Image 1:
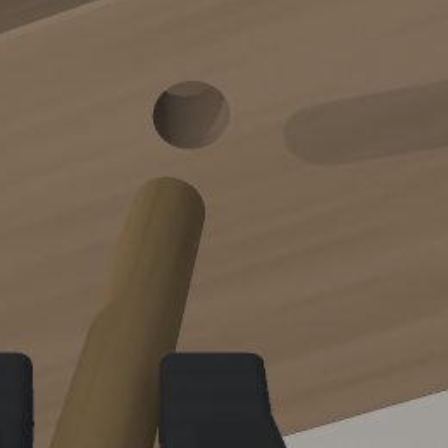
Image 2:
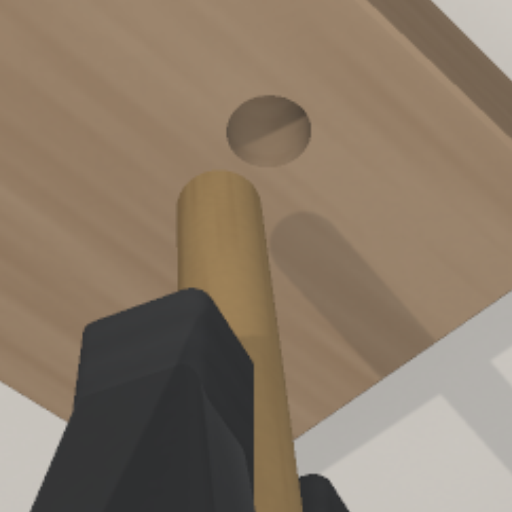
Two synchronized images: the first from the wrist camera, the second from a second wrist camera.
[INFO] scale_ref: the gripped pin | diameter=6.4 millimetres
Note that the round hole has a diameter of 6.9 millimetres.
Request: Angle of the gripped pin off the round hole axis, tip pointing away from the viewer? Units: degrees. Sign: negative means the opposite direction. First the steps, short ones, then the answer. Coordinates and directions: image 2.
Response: Tip at (219, 209)
10 mm back along its center line: (224, 274)
If it were straight, that would be at (219, 296)
The difference has a component of 20.7 px toward the viewer
At about 11.07 px/mm, that's 20.7 / 11.07 = 1.9 mm
Its rear end leans asin(1.9 / 10) = 11° that way, so its tip points away from the viewer
Answer: 11
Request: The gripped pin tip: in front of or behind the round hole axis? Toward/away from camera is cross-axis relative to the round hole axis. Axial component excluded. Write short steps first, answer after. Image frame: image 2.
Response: Image 2: tip at (219, 209), round hole at (268, 132)
Image 1: tip at (167, 211), round hole at (191, 115)
Let g be the gap along the axis, d the offset away from image 2's camera, and s the offset to the right in image 2
s ≈ -4.0 mm
In image 2 it looks 5.5 mm out along the axis: 0.56 g + 0.83 d + 0.03 s = 5.5
In image 1 it looks -2.9 mm across the axis (right is positive): 0.85 d + 0.52 s = -2.9
Solving: g = 11.5 mm, d = -1.0 mm
Answer: in front
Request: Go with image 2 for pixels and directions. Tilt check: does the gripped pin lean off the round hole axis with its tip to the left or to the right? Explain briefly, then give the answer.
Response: Tip at (219, 209)
10 mm back along its center line: (224, 274)
If it were straight, that would be at (219, 296)
The difference has a component of 5.8 px to the right
At about 14.45 px/mm, that's 5.8 / 14.45 = 0.4 mm
Its rear end leans asin(0.4 / 10) = 2° that way, so its tip points to the left
Answer: left
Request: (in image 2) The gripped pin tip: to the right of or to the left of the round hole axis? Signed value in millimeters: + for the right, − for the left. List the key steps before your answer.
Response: Tip at (219, 209), round hole at (268, 132)
Gap along the axis ≈ 11.3 mm
Pushed straight in, it lands at (218, 123)
Its miss has a component of 49.7 px to the left
Scale that way ≈ 12.33 px/mm
Offset = 49.7 / 12.33 = 4.0 mm
Answer: -4.0
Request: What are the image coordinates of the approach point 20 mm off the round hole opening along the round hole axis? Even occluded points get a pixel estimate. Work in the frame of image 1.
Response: (204, 231)
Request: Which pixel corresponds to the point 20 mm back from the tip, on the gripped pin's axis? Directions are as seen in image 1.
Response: (137, 321)
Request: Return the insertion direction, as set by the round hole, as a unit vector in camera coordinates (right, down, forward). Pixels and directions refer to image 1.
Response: [0.01, -0.49, 0.87]
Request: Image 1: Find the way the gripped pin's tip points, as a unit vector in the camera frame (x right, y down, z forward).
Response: [0.17, -0.39, 0.91]
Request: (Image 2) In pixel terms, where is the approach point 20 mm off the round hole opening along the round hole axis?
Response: (276, 292)
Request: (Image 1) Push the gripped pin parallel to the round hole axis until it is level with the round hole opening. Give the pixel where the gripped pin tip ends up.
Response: (162, 147)
